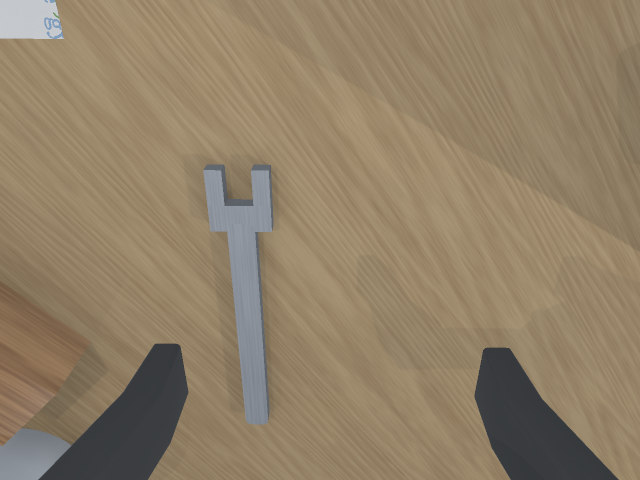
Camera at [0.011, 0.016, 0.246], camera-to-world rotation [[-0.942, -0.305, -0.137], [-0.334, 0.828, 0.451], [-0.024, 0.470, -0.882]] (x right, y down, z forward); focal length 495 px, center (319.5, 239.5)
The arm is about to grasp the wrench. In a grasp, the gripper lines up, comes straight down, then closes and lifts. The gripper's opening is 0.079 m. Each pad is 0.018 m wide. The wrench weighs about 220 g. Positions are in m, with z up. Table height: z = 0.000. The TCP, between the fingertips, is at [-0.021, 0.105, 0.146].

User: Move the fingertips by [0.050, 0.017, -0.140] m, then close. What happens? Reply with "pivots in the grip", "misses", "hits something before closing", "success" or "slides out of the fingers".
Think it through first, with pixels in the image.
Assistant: Open fingertips: [156, 178] and [307, 179]
Their height above the table: 0.005 m
Way in: clear.
The fingers overlap it by 0.004 m from their tips.
Width at the pads: 0.032 m
Once gripped, the pads press on it head-on.
Weight: about 220 g
Center of mass: [248, 299], 0.076 m horizontally from the middle of where it's gripped
The pads can hold that.
Answer: success

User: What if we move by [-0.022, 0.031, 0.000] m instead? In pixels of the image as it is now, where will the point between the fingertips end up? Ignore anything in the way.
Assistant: [363, 463]

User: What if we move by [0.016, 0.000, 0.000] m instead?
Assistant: [272, 355]
